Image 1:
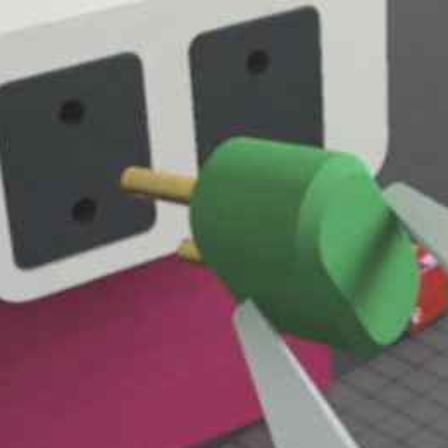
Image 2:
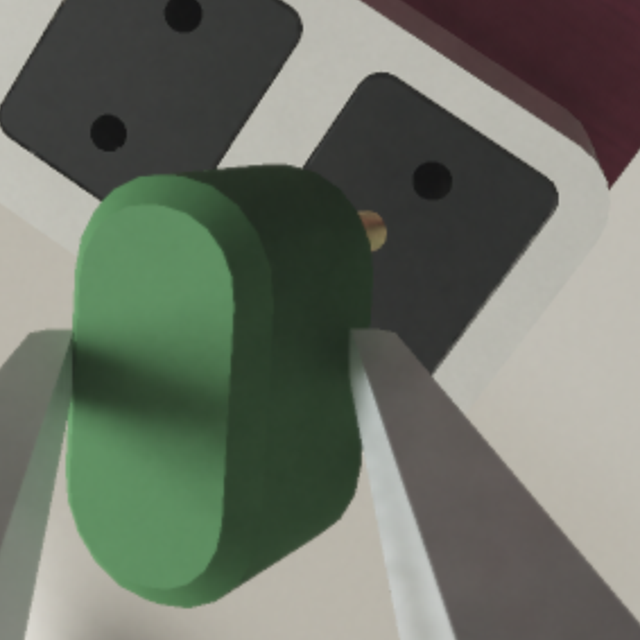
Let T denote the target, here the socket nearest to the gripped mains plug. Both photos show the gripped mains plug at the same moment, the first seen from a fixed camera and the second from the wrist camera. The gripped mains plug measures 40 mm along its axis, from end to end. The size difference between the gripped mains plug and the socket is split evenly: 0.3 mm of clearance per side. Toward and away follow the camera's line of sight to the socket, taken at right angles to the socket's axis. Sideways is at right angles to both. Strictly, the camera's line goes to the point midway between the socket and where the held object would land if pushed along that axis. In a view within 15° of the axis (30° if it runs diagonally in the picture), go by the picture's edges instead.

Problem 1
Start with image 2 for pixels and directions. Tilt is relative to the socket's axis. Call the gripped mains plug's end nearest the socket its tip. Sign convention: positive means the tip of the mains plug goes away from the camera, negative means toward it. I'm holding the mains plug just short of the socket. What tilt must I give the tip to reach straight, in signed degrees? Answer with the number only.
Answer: -2
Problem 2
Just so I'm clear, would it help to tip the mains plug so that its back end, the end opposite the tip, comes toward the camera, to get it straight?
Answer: No
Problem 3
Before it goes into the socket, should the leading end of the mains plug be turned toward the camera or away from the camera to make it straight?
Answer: toward
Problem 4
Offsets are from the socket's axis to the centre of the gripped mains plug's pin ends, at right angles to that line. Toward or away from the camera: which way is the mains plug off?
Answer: Away from the camera
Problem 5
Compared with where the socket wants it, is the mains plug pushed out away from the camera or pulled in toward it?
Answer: Pushed out
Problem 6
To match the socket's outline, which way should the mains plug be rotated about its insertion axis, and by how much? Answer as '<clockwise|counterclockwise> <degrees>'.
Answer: clockwise 32
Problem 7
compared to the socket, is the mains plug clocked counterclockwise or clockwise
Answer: counterclockwise
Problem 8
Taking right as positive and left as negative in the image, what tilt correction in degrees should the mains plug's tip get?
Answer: -21°
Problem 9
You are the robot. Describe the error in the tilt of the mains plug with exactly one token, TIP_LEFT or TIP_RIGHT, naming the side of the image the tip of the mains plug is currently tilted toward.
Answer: TIP_RIGHT
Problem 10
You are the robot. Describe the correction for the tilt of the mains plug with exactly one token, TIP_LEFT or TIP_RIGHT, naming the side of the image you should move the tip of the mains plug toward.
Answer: TIP_LEFT
